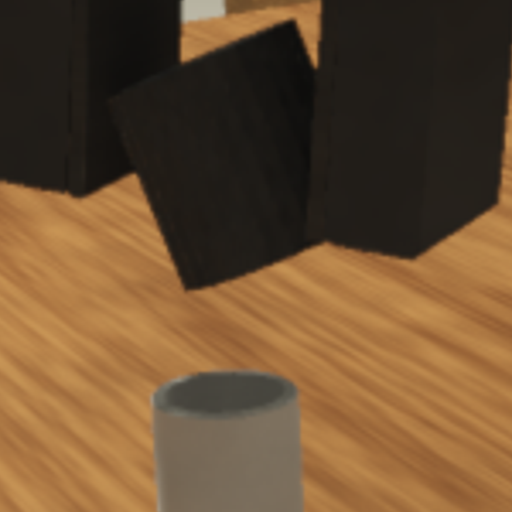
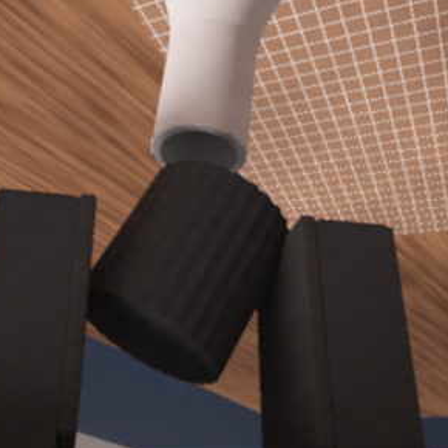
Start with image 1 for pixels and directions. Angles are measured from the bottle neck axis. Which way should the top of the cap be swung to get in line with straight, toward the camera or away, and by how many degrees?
Toward the camera, 9°

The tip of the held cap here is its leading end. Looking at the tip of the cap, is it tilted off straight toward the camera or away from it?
Toward

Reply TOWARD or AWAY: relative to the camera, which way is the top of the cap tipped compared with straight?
AWAY

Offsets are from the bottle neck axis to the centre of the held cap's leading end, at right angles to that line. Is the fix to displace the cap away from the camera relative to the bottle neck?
No

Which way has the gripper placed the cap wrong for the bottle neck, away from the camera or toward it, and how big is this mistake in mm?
Away from the camera, 4 mm.

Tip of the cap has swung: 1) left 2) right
2

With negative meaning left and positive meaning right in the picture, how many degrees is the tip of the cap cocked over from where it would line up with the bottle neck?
19°

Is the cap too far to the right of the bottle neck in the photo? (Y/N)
Y
